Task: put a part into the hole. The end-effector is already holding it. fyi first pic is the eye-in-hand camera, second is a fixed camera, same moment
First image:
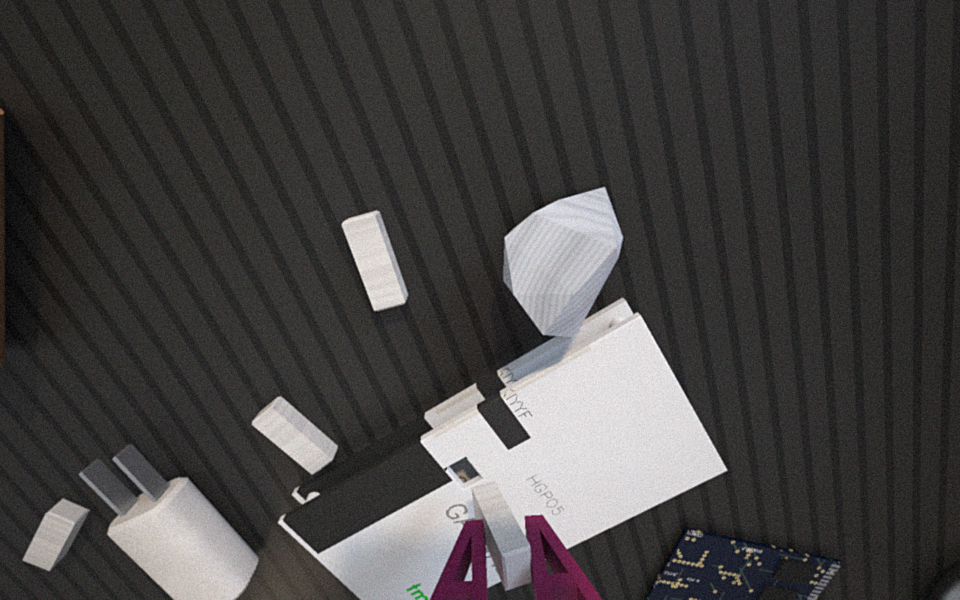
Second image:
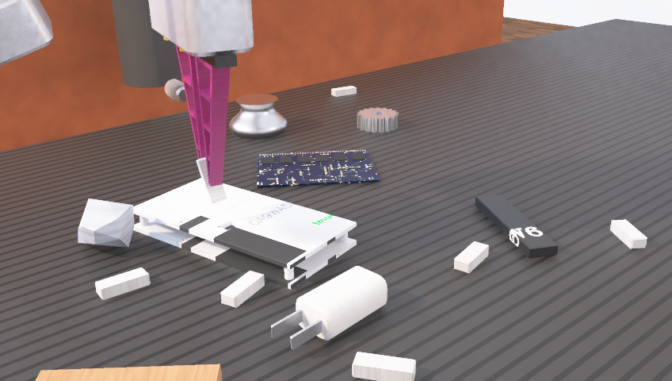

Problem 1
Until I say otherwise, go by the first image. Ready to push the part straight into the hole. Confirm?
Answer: No. Tilt the part's tail end 14° to the left and 10° further from the camera, pivoting on its tip. Twist it 28° anticlockwise, as seen from its tail end. Shift the part 5.5 mm to the left and 4.0 mm further from the camera. Then slide it straight in.
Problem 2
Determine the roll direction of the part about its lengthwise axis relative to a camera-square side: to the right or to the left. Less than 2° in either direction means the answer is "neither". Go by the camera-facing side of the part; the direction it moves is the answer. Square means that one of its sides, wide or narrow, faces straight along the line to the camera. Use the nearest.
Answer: right
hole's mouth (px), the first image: (464, 474)
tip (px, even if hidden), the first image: (484, 498)
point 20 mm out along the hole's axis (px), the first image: (463, 529)
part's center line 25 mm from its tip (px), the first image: (516, 566)
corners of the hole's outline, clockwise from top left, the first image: (445, 468), (465, 458), (483, 479), (463, 490)
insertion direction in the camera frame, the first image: [-0.03, -0.34, 0.94]
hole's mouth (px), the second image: (229, 225)
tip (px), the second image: (218, 200)
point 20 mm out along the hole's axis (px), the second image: (226, 193)
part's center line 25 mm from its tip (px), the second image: (205, 159)
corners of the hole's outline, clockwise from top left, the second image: (218, 226), (230, 220), (239, 223), (227, 229)
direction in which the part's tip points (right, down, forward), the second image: [0.26, 0.94, 0.22]
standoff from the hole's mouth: 13.8 mm
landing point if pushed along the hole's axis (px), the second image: (220, 222)
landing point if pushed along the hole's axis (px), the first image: (482, 463)
